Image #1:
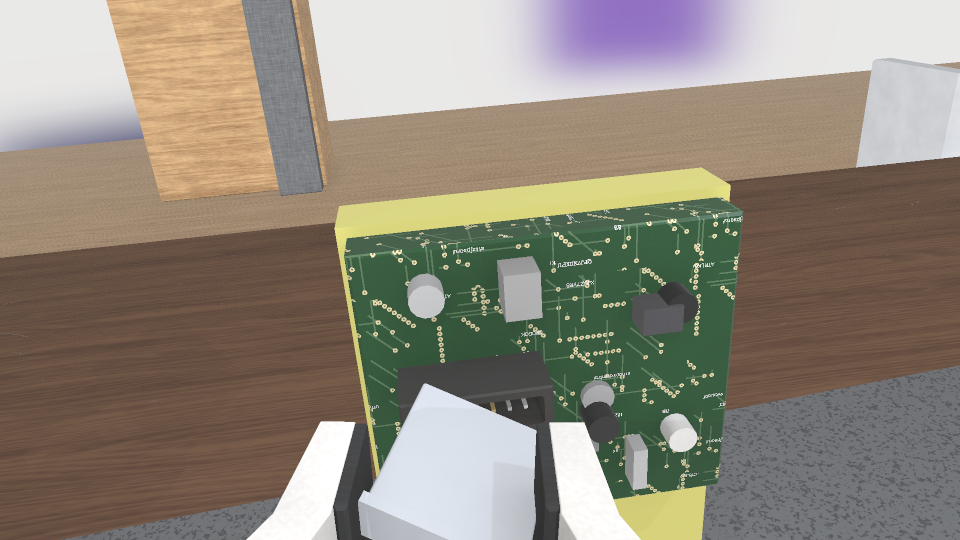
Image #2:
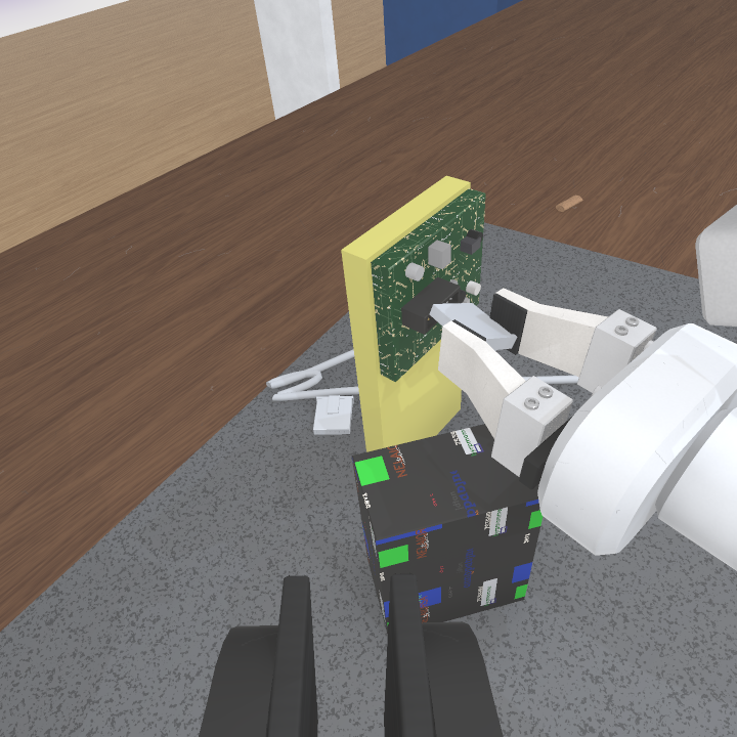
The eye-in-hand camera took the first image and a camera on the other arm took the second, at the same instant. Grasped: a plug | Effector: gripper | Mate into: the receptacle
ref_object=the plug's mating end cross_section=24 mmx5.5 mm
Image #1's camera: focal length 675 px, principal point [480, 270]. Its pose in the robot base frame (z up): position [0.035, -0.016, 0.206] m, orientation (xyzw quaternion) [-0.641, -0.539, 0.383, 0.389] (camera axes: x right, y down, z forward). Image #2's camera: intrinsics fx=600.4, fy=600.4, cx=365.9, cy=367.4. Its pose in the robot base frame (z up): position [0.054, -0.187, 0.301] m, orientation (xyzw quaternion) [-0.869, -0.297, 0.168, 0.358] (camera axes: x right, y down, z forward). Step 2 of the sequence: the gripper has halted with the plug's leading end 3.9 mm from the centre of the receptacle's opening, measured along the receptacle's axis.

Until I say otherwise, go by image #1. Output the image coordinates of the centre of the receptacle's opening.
[478, 418]
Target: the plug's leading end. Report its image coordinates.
[482, 420]
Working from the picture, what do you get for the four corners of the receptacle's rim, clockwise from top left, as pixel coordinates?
[409, 413], [544, 395], [545, 422], [413, 440]
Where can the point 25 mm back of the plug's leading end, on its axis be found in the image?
[446, 528]
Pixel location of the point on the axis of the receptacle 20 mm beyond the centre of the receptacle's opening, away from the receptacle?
[494, 494]
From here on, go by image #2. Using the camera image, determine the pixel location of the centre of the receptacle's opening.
[443, 310]
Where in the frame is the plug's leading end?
[451, 308]
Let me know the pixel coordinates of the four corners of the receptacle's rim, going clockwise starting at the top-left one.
[427, 319], [458, 291], [458, 301], [427, 329]
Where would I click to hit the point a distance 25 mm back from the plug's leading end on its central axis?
[487, 338]
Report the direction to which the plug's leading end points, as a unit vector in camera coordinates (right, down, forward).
[-0.51, -0.57, 0.64]
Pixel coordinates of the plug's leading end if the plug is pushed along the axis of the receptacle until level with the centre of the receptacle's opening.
[443, 305]
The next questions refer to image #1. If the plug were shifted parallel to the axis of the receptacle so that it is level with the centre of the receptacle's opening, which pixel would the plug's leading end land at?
[480, 407]
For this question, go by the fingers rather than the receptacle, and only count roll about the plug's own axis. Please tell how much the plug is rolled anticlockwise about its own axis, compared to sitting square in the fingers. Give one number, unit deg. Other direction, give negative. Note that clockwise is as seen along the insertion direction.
-19.4
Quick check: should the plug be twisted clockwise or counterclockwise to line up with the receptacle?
counterclockwise
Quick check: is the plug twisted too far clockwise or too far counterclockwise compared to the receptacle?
clockwise
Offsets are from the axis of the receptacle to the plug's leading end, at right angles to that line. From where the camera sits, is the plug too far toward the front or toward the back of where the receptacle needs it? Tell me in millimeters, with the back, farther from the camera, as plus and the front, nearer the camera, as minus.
-2.3 mm
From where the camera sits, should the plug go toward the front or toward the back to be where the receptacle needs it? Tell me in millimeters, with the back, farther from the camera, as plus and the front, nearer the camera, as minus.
+2.3 mm
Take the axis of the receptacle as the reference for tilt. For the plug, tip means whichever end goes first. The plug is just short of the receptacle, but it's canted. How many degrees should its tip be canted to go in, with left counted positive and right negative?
+19.4°
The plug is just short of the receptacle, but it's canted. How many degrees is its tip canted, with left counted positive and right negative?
-19.4°
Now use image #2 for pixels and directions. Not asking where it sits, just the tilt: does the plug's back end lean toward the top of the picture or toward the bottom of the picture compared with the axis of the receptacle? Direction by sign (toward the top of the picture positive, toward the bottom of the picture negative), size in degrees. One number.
-13.7
